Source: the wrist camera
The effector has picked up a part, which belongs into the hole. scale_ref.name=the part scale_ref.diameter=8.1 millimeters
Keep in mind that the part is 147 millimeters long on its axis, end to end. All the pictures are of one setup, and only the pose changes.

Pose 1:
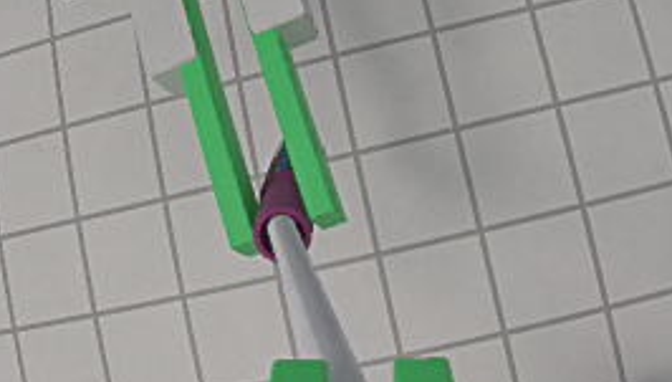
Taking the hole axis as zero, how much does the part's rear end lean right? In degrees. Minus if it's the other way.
8
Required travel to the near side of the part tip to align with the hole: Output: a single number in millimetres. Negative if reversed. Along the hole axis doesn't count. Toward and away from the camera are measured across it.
-3

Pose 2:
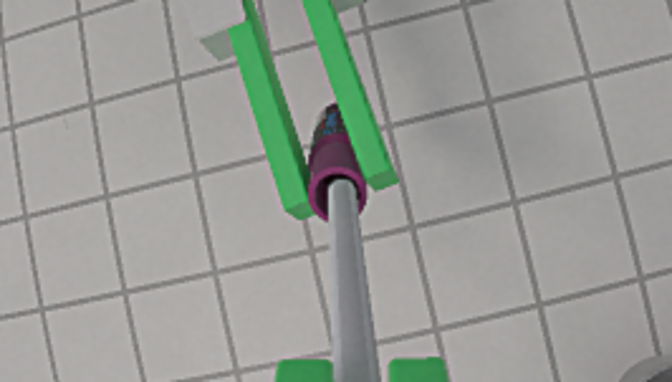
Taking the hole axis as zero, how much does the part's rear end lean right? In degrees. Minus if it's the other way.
2
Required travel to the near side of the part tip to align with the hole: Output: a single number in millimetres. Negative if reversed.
-1

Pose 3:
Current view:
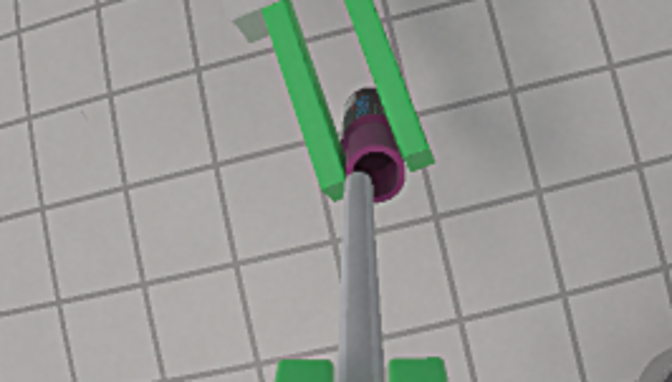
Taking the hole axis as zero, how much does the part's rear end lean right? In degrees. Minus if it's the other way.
0
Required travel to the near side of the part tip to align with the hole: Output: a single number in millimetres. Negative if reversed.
3

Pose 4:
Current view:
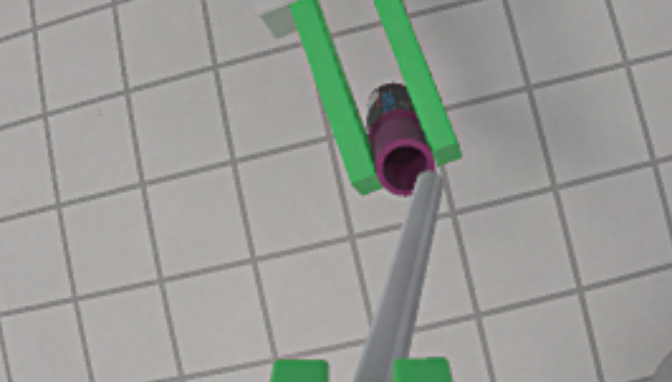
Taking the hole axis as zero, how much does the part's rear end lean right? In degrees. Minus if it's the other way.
-9
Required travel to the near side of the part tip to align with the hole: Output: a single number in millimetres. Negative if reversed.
5
